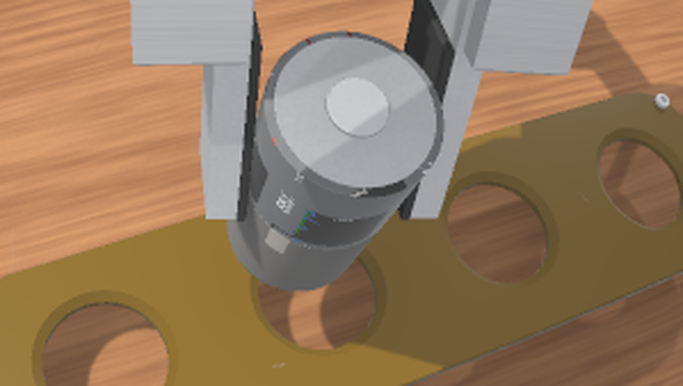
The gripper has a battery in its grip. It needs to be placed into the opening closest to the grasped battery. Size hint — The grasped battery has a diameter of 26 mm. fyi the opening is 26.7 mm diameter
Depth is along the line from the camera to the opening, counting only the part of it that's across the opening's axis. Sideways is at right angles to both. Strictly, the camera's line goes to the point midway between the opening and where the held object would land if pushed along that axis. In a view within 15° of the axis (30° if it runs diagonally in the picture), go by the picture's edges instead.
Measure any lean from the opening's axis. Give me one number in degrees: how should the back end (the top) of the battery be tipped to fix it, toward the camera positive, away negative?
-7°
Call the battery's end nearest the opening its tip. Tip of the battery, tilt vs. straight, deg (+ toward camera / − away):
-7°
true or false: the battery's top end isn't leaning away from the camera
true
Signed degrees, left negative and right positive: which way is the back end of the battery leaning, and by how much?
+3°
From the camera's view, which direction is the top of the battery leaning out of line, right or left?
Right
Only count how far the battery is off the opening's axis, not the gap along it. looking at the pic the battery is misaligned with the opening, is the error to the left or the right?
to the left
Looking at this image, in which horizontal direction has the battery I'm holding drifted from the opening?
To the left.
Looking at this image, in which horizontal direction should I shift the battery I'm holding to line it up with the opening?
To the right.
